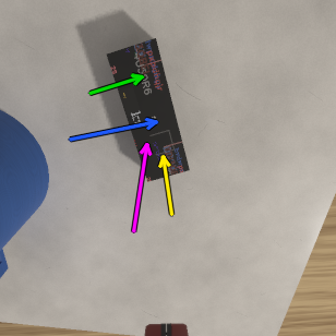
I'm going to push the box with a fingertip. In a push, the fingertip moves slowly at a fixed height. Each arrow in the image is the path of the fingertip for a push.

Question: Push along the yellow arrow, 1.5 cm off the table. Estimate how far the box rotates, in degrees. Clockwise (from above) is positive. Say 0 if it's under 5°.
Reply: 0
